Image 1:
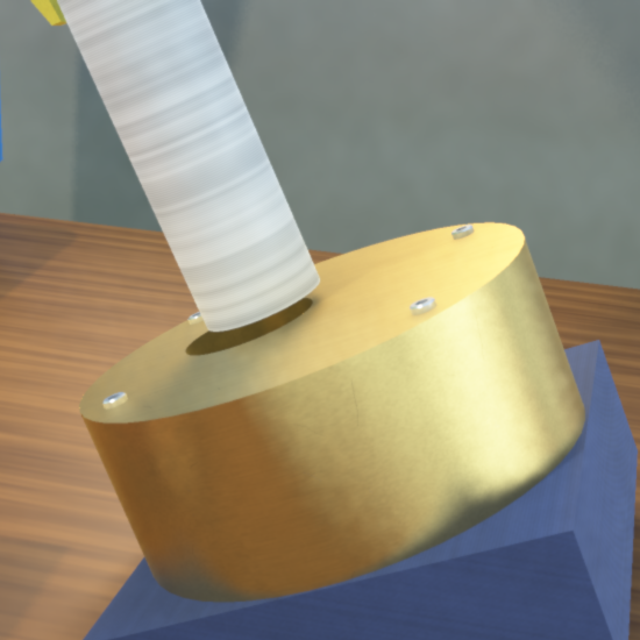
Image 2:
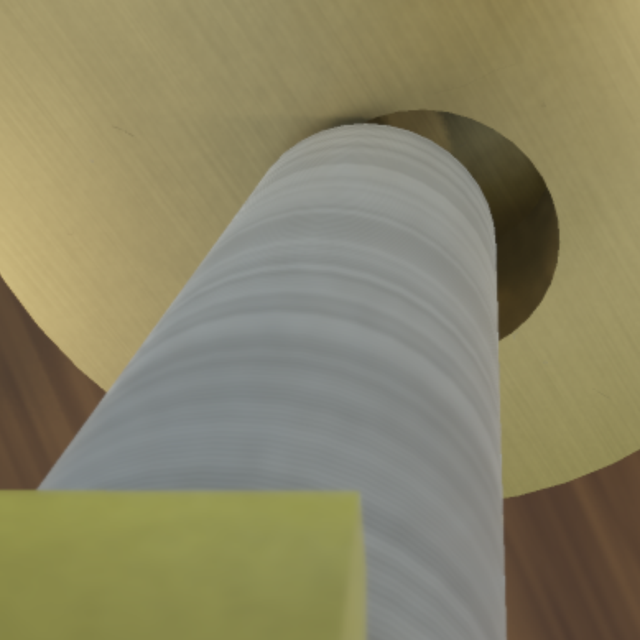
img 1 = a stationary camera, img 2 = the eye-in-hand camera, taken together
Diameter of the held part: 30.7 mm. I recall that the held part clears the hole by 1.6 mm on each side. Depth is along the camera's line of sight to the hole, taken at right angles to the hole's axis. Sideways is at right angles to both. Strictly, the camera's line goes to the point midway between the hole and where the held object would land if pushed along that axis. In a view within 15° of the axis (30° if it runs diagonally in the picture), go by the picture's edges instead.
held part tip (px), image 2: (372, 244)

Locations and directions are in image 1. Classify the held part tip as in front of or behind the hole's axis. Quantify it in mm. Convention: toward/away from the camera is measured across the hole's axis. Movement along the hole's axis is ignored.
4 mm behind

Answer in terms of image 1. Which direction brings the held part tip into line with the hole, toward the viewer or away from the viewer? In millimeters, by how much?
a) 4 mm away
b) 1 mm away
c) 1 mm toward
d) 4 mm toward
d
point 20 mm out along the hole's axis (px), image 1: (218, 251)
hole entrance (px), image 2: (427, 240)
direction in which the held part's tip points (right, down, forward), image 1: [0.39, 0.88, 0.26]
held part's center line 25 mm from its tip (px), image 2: (346, 330)
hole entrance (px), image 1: (248, 326)
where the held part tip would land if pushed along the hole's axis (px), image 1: (268, 315)
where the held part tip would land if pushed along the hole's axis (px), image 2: (376, 235)
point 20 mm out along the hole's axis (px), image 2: (409, 303)
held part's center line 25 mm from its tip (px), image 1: (222, 211)
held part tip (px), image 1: (263, 303)

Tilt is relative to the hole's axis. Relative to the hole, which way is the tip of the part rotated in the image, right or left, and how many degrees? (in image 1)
Right, 2 degrees

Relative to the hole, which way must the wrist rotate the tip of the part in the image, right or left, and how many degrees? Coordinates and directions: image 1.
Left, 2 degrees
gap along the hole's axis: 3 mm

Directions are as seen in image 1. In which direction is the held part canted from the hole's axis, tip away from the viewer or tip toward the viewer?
away

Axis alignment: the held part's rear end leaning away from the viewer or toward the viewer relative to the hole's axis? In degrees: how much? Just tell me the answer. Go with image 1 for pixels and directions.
2 degrees toward

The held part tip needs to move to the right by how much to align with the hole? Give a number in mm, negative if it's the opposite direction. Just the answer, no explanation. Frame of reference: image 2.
+6

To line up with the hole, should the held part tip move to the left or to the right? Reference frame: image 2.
right
